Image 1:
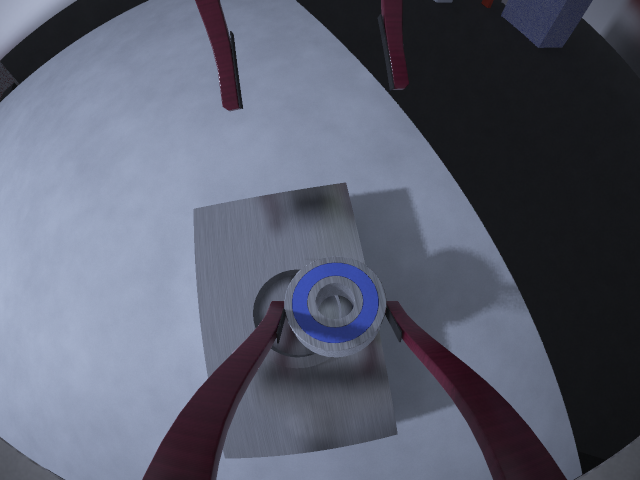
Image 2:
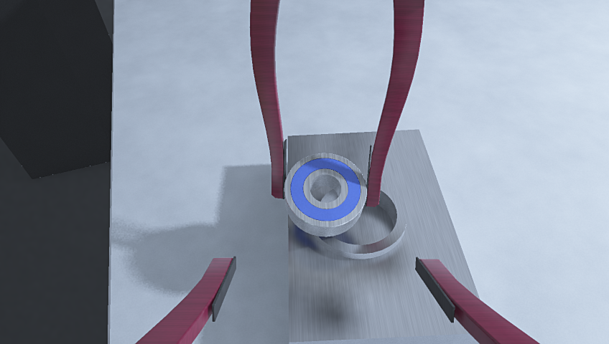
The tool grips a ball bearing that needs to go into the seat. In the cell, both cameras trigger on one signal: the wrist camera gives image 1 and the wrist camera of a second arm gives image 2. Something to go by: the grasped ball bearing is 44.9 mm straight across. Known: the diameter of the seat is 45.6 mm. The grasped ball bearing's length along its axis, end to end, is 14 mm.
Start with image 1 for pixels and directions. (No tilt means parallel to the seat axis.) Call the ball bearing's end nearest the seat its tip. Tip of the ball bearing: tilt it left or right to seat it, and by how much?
Left by 5°
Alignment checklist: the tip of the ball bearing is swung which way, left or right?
right
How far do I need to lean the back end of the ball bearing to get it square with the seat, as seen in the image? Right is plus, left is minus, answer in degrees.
5°
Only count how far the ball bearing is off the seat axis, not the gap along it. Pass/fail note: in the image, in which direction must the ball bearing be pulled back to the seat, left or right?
Left
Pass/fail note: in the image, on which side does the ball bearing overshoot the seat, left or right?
Right
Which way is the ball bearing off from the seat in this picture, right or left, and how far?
Right, 19.4 mm
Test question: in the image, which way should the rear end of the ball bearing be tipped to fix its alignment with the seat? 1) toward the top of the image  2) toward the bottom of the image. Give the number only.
2
